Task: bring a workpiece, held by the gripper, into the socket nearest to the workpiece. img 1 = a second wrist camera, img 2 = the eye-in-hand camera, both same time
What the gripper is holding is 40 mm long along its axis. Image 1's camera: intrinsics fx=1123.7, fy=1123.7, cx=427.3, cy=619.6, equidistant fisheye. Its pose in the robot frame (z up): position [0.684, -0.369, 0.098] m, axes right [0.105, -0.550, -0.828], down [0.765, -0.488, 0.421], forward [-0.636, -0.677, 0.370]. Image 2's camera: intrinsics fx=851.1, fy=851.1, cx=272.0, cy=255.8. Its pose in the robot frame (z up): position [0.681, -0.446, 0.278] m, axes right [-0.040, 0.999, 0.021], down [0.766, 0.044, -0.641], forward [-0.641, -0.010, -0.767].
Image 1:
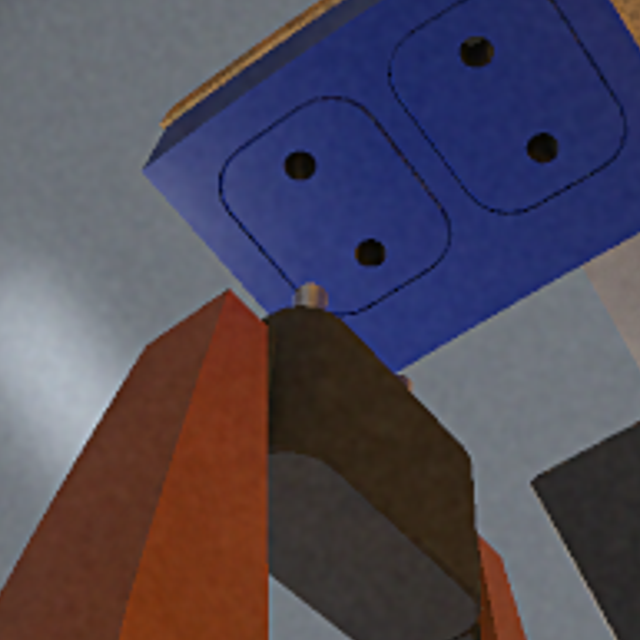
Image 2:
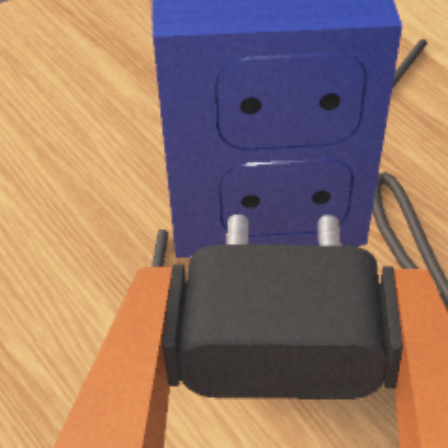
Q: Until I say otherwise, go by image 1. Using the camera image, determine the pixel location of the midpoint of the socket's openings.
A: (335, 210)
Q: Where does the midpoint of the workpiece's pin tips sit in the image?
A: (355, 340)
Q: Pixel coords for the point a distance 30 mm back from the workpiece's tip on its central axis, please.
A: (348, 499)
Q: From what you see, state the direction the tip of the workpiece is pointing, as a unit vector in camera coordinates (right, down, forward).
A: [-0.02, -0.79, 0.62]
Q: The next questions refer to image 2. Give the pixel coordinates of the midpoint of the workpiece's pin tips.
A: (283, 220)
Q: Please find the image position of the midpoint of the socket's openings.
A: (290, 103)
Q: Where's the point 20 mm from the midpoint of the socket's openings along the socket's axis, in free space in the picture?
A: (301, 162)
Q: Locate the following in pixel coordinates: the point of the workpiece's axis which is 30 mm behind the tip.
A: (282, 330)
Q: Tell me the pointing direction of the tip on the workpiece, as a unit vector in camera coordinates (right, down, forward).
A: [0.01, -0.71, 0.71]
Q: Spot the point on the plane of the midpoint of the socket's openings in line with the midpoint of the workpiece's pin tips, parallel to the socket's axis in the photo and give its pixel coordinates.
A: (266, 108)
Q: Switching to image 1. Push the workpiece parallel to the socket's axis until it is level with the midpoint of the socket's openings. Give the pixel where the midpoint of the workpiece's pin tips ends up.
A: (362, 233)
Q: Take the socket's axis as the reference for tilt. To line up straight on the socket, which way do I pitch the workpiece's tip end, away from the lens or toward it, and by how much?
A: Away from the lens, 8°
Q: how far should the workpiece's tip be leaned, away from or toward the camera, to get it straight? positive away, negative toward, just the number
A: +8°
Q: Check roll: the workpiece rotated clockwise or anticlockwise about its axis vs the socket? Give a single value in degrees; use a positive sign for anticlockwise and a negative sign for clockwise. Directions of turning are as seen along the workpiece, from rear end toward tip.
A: 1
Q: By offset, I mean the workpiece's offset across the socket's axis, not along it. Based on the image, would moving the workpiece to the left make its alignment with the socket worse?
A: No
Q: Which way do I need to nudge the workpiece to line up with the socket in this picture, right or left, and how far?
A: Left, 4.5 mm
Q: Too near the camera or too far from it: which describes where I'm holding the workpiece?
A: Too far from it.
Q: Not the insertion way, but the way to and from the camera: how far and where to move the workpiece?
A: 3.7 mm closer to the camera
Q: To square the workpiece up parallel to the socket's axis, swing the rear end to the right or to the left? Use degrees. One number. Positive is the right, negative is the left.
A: -1
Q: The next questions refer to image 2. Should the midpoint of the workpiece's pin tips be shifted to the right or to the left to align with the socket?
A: right
